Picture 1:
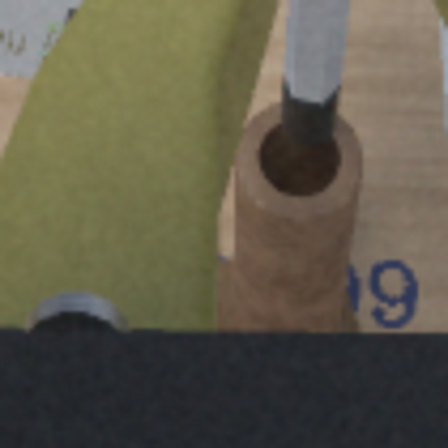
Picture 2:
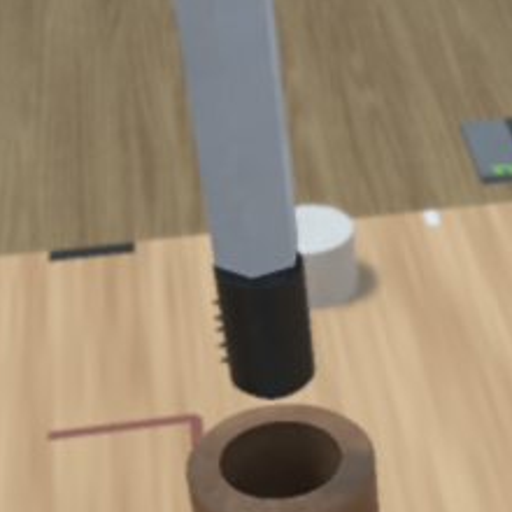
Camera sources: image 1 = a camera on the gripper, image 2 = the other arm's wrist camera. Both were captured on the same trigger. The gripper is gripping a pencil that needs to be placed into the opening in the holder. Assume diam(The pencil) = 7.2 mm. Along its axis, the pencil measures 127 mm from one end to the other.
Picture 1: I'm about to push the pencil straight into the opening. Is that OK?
Yes. It's lined up and straight, so slide it straight in.
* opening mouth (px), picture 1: (299, 157)
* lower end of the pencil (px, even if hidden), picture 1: (308, 124)
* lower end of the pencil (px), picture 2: (274, 381)
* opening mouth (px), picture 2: (280, 459)
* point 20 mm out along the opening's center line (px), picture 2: (255, 269)
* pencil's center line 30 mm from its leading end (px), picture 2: (229, 43)
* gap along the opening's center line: 9.2 mm
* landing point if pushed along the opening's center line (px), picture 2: (284, 463)
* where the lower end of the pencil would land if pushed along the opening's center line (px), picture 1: (305, 155)
